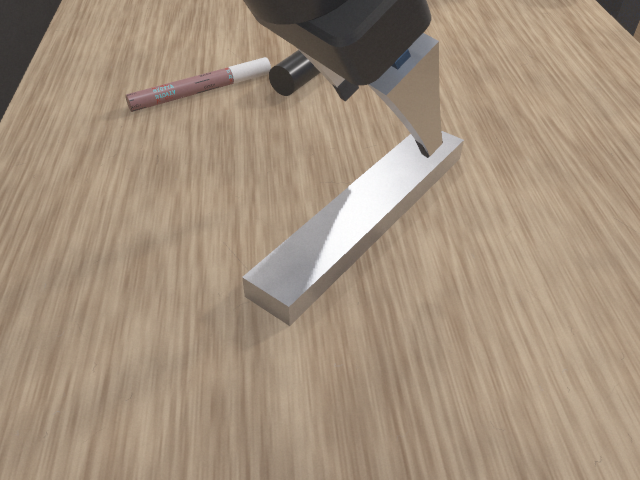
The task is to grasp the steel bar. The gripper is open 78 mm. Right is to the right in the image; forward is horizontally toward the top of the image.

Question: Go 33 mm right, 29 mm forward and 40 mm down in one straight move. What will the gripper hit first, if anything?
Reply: Nothing
